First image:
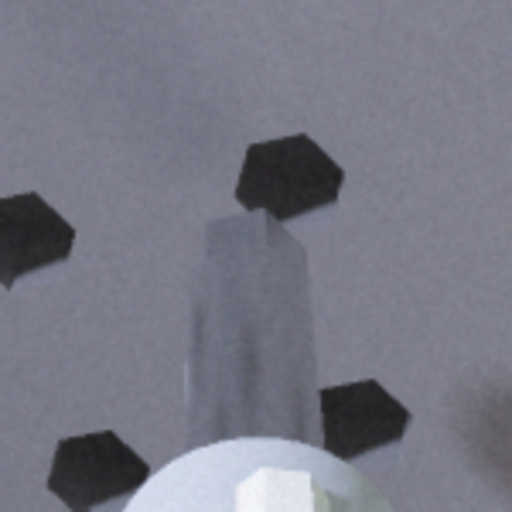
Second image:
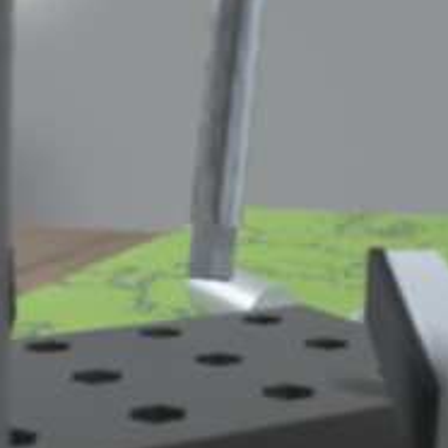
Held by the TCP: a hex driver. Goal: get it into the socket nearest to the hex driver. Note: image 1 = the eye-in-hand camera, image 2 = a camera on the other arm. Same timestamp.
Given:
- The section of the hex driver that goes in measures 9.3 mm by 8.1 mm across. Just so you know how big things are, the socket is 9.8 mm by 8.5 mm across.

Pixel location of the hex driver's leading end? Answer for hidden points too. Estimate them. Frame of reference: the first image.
(248, 259)
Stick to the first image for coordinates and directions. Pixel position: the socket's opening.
(289, 185)
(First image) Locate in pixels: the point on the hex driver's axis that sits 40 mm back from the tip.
(254, 453)
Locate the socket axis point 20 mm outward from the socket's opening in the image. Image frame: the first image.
(262, 282)
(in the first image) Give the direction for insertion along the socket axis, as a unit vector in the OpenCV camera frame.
[0.15, -0.40, 0.90]
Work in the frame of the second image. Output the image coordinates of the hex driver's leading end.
(209, 280)
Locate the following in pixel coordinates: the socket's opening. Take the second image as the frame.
(218, 359)
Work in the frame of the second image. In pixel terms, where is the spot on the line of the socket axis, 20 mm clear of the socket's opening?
(218, 249)
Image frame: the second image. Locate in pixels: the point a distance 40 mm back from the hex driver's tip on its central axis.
(233, 57)
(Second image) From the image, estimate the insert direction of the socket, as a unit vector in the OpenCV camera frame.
[0.00, 1.00, 0.08]
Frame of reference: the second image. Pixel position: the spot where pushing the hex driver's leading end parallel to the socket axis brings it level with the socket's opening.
(209, 360)
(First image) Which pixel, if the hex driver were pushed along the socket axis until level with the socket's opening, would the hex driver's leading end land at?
(269, 190)
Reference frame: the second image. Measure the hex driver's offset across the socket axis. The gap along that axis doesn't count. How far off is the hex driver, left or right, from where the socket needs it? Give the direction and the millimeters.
2 mm left
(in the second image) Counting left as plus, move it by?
-2 mm
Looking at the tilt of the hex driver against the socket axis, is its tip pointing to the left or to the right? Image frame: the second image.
Left
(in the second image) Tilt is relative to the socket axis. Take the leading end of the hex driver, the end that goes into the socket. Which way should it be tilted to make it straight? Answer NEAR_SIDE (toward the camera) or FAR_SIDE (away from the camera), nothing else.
FAR_SIDE
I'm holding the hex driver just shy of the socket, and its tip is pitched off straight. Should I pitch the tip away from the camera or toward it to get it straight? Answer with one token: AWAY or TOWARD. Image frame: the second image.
AWAY
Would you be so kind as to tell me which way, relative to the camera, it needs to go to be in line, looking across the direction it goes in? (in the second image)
Away from the camera
